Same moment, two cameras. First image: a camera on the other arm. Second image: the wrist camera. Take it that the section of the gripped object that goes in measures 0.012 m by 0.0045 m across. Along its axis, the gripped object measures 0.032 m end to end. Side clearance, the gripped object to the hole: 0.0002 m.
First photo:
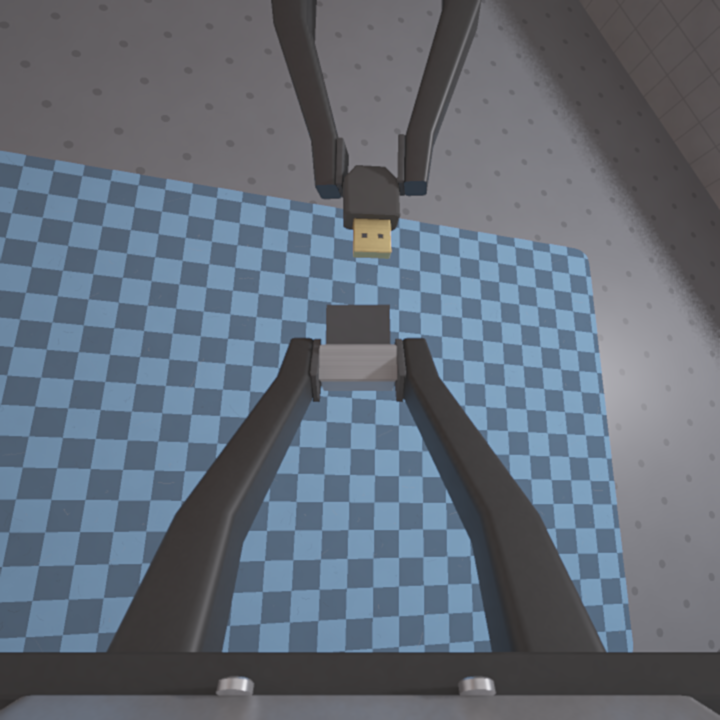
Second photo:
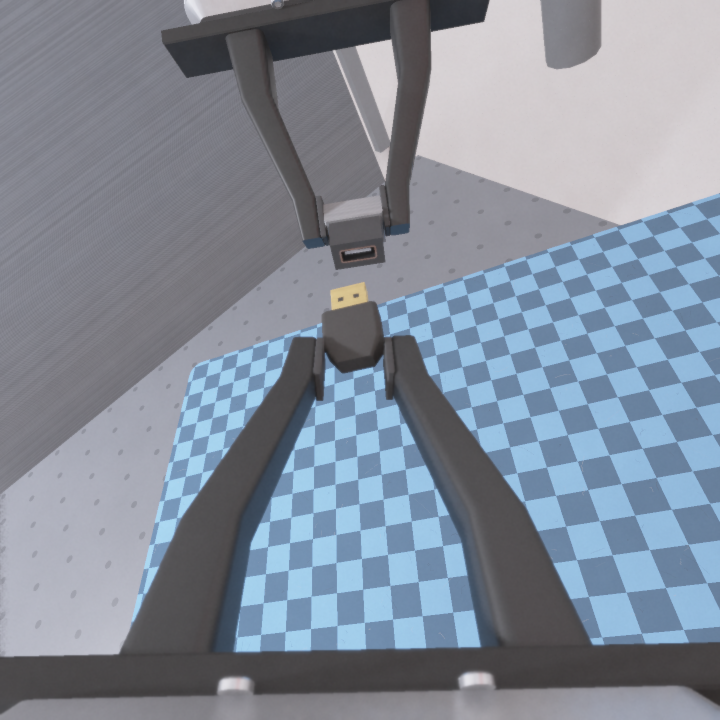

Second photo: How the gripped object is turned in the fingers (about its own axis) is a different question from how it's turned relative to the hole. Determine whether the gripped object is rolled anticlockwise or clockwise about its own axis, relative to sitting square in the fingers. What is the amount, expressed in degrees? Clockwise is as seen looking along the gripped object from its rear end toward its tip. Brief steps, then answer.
Across its tip, its midline runs from [332, 294] to [365, 286]
Square in the fingers, that would run from [331, 291] to [366, 289]
So it's rolled about 14° anticlockwise
Answer: anticlockwise, 14°
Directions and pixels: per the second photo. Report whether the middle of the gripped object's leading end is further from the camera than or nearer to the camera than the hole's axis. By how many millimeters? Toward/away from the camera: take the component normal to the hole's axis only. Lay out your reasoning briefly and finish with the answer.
The second photo: tip at [348, 290], hole at [358, 254]
The first photo: tip at [372, 255], hole at [358, 311]
Let g be the gap along the axis, d the offset away from the second photo's camera, and s the offset to the right in the second photo
s ≈ -4.6 mm
In the second photo it looks 11.5 mm out along the axis: 0.64 g + 0.77 d + 0.02 s = 11.5
In the first photo it looks 18.2 mm out along the axis: 0.93 g - 0.37 d - 0.03 s = 18.2
Solving: g = 19.1 mm, d = -0.8 mm
Answer: nearer, 0.8 mm
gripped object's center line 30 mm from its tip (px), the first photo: [369, 176]
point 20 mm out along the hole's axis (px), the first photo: [358, 254]
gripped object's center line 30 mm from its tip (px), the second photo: [356, 359]
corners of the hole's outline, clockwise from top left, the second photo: [340, 251], [374, 246], [375, 256], [343, 261]
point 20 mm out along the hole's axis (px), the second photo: [362, 292]
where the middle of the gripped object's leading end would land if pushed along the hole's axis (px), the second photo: [345, 253]
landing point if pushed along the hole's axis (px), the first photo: [372, 310]
